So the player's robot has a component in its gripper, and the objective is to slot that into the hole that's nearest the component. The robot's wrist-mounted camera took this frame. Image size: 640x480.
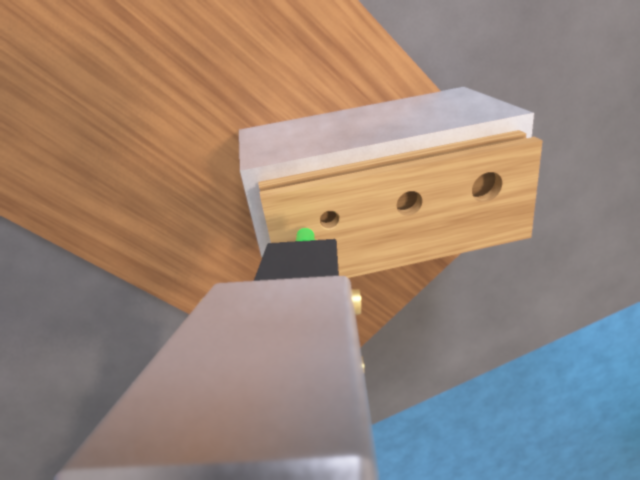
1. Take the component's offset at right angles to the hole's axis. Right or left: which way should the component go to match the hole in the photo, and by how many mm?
Right, 11.5 mm
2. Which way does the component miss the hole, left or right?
left
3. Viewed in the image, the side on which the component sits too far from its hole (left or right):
Left
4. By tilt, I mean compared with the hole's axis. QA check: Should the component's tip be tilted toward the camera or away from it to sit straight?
The tip should be tilted 9.8° toward the camera.
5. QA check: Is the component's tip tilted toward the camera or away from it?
The tip is tilted 9.8° away from the camera.
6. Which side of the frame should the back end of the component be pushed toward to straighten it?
Right
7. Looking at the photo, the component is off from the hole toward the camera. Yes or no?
No
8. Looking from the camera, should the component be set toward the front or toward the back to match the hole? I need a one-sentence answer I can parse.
It should be set toward the front.
